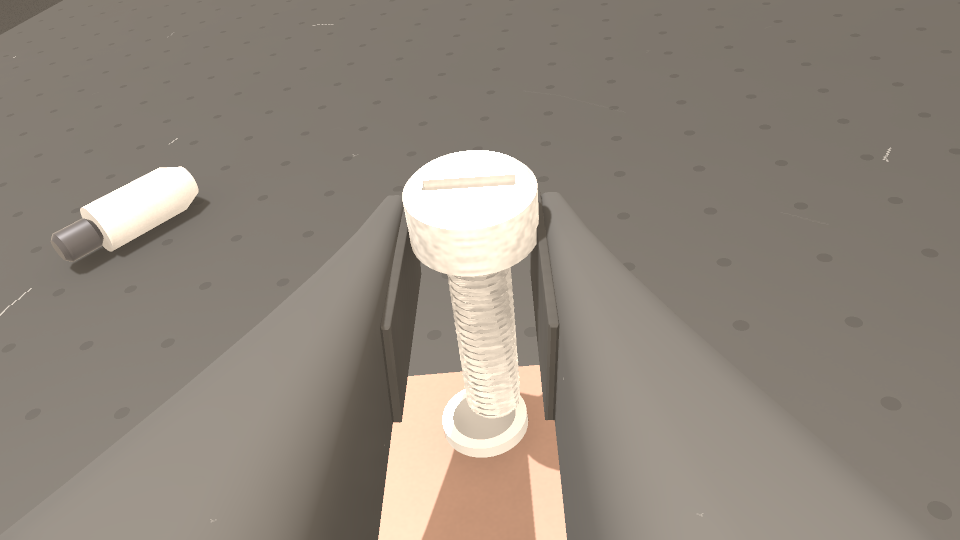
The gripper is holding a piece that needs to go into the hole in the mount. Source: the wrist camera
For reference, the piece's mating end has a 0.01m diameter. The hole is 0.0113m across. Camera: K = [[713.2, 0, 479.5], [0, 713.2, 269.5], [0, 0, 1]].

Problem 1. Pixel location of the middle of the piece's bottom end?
(493, 397)
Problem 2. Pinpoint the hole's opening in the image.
(484, 414)
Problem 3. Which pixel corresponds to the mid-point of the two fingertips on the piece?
(474, 233)
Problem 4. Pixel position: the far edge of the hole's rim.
(480, 391)
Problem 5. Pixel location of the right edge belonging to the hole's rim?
(515, 408)
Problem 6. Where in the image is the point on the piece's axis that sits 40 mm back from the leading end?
(473, 223)
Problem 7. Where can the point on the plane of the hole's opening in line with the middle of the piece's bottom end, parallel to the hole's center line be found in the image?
(494, 400)
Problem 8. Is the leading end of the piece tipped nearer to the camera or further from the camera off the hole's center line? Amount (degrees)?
further, 4 degrees
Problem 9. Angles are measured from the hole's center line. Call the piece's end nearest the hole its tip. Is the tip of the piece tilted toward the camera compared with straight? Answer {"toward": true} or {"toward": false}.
{"toward": false}
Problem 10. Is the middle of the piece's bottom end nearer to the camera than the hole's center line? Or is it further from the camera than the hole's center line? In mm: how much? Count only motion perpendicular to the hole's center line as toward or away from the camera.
further, 3 mm
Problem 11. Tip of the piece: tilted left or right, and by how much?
Left by 3°
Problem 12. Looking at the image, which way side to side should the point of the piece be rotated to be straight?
Right
